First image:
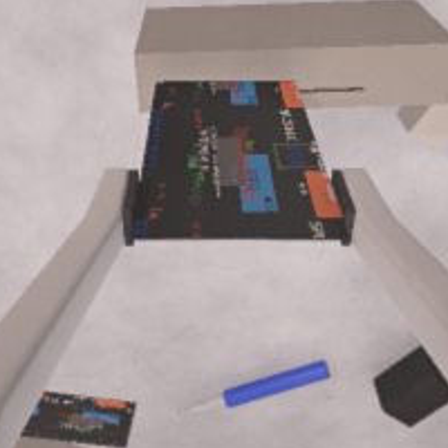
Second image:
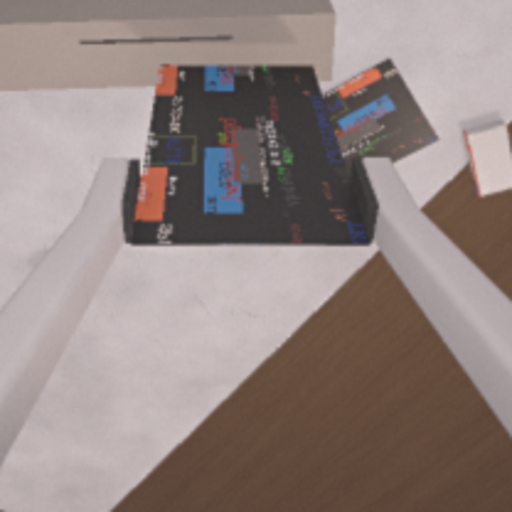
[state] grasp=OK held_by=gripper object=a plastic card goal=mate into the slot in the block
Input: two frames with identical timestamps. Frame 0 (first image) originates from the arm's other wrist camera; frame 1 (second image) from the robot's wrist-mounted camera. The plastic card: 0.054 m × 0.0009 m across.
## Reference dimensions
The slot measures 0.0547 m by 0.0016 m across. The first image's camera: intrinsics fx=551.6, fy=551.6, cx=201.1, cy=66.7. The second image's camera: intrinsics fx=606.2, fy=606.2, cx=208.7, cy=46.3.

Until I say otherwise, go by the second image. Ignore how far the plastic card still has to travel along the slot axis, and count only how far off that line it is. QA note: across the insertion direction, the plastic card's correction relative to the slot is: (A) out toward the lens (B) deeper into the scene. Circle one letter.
A

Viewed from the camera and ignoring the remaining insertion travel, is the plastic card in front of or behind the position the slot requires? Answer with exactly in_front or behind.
behind

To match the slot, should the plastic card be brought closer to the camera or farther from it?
Closer

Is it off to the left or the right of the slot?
right

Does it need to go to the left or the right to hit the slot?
left

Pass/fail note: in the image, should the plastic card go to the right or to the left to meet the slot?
To the left

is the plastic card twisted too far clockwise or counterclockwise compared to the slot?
clockwise

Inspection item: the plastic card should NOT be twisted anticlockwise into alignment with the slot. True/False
False

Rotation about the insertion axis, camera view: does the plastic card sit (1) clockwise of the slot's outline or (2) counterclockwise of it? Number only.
1
